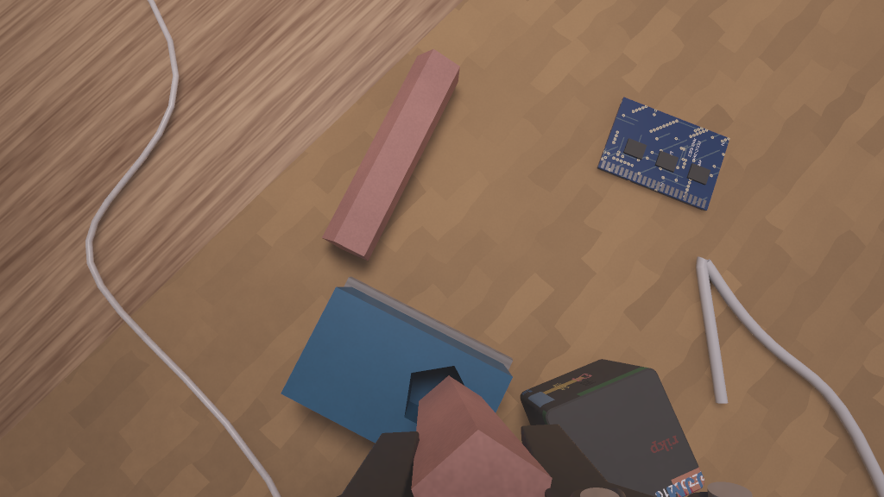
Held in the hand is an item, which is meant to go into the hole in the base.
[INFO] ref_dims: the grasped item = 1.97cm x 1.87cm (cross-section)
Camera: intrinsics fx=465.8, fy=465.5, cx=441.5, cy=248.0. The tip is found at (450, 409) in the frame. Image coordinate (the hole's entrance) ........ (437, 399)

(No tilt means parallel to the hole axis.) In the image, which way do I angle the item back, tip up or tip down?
Tip up

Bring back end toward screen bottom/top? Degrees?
Toward screen bottom, 5°

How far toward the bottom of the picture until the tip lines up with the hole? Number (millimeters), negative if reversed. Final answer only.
-2.0

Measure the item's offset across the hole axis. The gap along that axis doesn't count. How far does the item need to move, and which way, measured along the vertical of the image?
2.0 mm toward the top

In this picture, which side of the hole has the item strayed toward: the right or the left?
It has strayed toward the right.

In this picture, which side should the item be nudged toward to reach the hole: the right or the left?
It should be nudged toward the left.

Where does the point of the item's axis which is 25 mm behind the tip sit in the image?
(456, 425)

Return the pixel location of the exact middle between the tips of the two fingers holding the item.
(471, 455)

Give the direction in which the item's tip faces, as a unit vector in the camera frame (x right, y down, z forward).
[-0.04, 0.18, 0.98]

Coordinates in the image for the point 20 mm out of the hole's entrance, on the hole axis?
(436, 416)

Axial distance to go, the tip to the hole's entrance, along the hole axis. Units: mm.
Hard to tell when looking along the axis: probably 2 to 19 mm. A look from the side would settle it.

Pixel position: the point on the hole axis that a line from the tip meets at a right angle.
(437, 402)

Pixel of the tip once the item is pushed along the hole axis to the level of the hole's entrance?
(450, 406)
